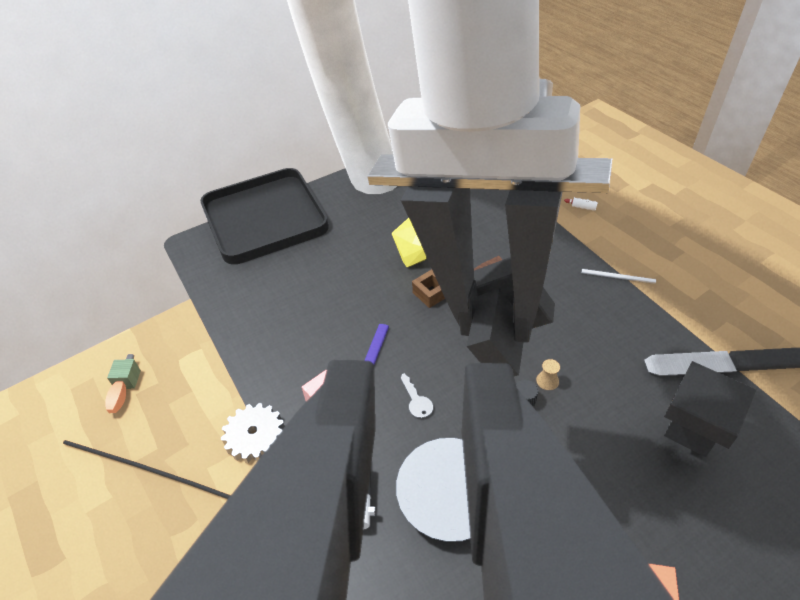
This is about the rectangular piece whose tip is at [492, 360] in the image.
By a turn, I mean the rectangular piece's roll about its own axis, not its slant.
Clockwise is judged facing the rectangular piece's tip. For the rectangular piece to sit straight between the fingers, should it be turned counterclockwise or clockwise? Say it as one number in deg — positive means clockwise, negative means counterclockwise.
28
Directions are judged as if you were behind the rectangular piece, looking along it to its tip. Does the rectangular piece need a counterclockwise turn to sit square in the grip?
yes
